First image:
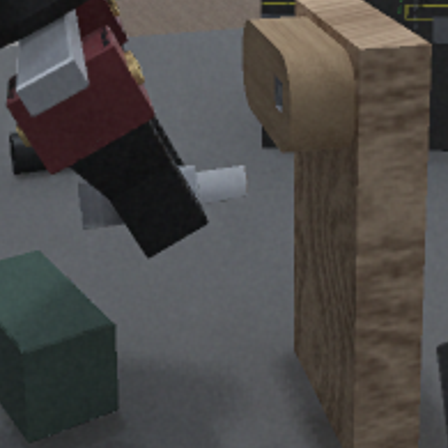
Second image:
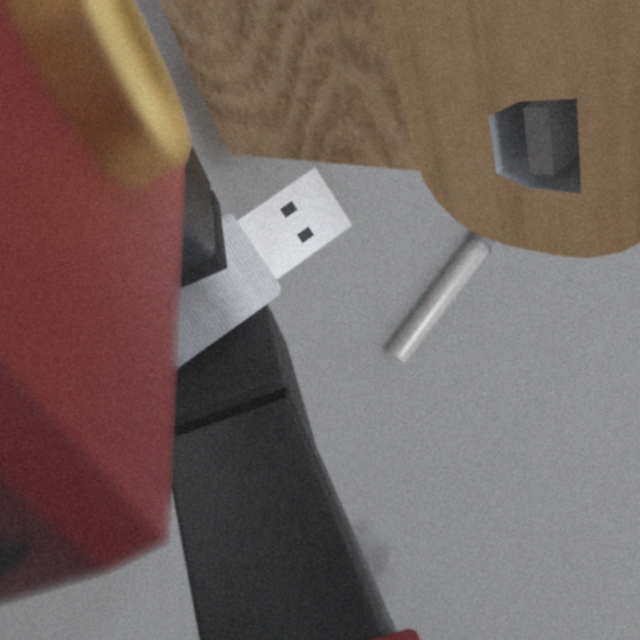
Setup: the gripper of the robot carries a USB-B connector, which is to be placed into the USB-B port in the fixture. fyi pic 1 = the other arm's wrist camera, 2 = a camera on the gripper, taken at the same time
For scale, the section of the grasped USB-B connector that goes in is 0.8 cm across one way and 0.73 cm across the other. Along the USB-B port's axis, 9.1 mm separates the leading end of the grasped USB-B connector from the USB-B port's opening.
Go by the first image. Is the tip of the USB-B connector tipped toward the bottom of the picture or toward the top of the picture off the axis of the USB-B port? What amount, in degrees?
Up, 3°

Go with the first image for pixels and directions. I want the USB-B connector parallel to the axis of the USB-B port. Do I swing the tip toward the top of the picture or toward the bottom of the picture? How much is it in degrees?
Down, 3°

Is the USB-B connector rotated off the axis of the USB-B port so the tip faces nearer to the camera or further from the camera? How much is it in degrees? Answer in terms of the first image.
Nearer, 1°

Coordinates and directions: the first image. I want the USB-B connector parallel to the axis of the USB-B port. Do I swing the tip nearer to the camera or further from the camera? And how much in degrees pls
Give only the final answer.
Further, 1°

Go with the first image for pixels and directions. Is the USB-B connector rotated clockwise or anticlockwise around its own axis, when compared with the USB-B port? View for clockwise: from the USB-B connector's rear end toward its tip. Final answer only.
Anticlockwise

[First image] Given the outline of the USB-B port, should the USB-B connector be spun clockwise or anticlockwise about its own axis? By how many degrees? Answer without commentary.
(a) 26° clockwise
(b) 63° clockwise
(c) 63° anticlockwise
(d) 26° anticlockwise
a

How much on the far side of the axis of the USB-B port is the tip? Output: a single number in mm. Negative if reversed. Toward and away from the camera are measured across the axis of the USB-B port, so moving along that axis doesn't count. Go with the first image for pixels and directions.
4

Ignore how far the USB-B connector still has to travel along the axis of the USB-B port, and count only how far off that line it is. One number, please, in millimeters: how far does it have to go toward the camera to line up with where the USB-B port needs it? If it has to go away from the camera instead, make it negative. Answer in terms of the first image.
+4 mm

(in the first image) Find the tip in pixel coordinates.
(244, 181)

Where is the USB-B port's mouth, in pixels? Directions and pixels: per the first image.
(278, 94)

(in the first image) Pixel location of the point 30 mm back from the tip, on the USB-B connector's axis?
(119, 200)

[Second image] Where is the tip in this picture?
(323, 202)

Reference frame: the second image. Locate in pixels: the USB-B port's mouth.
(532, 147)

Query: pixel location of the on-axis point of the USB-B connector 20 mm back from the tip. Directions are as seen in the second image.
(192, 294)

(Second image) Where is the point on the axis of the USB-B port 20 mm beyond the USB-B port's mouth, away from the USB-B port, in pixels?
(370, 276)

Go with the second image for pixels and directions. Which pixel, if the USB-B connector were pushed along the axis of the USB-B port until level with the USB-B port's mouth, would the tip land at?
(376, 163)

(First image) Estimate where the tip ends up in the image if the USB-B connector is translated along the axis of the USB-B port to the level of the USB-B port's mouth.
(281, 177)
